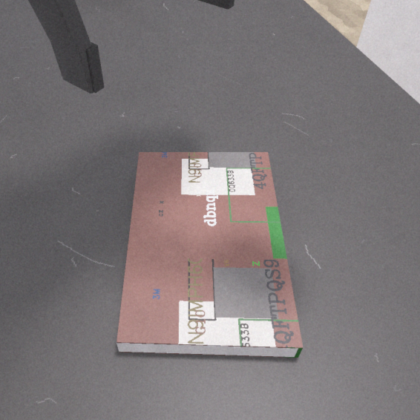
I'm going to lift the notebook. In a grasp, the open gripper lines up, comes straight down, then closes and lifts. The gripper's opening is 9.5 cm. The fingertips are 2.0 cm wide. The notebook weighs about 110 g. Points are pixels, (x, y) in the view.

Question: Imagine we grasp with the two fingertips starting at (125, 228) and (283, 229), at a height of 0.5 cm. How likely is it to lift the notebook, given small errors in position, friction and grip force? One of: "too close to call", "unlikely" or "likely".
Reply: likely
